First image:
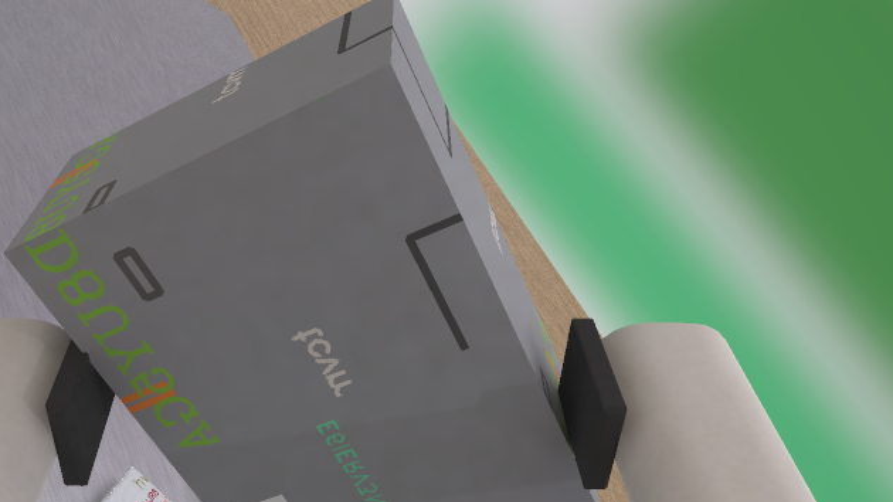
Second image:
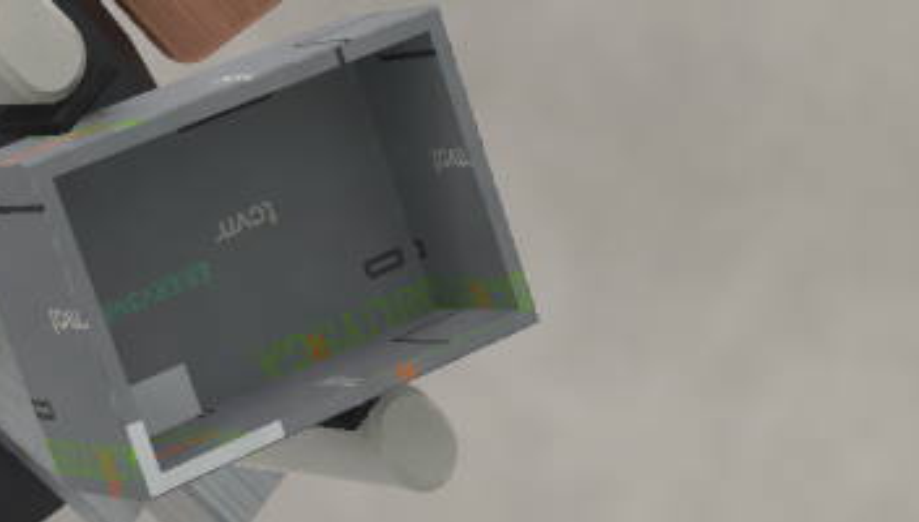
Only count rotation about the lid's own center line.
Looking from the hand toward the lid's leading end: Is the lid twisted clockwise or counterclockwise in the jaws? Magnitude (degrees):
27.5 degrees counterclockwise

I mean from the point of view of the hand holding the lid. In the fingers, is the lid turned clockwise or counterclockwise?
Counterclockwise

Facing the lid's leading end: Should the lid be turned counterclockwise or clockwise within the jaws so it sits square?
Counterclockwise
